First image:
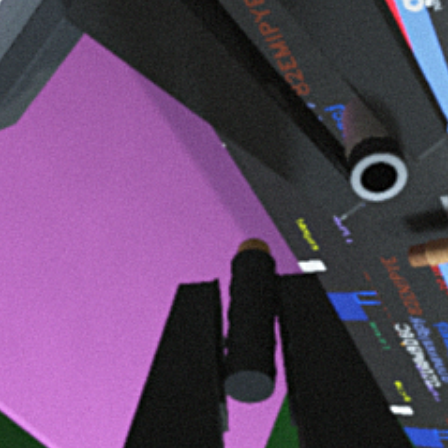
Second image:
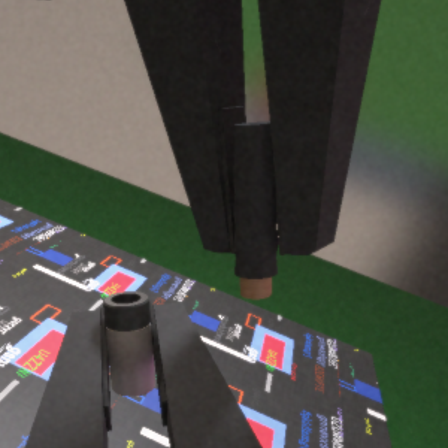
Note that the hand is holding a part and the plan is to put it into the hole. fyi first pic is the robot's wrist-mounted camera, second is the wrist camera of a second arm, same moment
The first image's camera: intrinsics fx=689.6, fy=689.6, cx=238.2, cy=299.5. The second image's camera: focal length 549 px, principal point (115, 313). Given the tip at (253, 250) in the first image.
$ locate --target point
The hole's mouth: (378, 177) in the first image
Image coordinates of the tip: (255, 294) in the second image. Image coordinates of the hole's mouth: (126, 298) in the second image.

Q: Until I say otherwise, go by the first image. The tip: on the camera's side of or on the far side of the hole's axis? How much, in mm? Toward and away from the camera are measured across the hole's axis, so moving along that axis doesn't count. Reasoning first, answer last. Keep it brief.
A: The first image: tip at (253, 250), hole at (378, 177)
The second image: tip at (255, 294), hole at (126, 298)
Let g be the gap along the axis, d the offset away from the first image's camera, and s the offset to the right in the first image
s ≈ -26.0 mm
In the first image it looks 9.4 mm out along the axis: 0.56 g + 0.82 d + 0.14 s = 9.4
In the second image it looks -1.6 mm out along the axis: 0.94 g + 0.26 d + 0.22 s = -1.6
Solving: g = 0.0 mm, d = 15.9 mm
Answer: far side, 15.9 mm

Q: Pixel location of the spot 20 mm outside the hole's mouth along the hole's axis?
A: (391, 242)

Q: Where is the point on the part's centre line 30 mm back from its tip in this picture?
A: (250, 355)

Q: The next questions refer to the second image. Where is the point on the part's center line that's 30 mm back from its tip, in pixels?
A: (256, 160)

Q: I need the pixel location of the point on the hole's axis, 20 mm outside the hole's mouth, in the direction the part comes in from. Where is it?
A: (118, 216)

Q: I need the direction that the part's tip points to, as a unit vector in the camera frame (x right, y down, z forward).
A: [0.09, 0.93, 0.36]

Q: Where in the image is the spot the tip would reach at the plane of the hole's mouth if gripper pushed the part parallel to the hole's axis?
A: (255, 294)

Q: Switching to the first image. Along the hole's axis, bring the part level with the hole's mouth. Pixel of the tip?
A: (253, 249)
